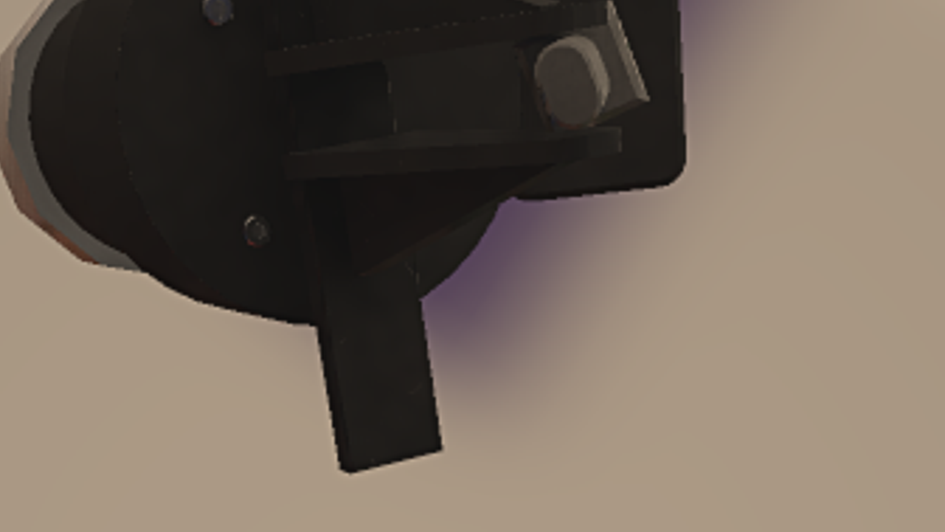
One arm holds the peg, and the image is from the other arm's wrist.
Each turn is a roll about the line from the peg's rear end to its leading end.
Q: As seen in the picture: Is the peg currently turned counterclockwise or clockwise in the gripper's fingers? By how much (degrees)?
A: 16° counterclockwise

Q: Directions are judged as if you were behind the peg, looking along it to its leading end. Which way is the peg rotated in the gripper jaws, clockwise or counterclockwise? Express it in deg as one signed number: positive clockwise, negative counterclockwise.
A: 16

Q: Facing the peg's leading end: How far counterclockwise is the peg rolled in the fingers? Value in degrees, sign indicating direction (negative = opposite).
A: 16

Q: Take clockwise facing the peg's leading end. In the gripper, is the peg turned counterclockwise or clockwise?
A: counterclockwise
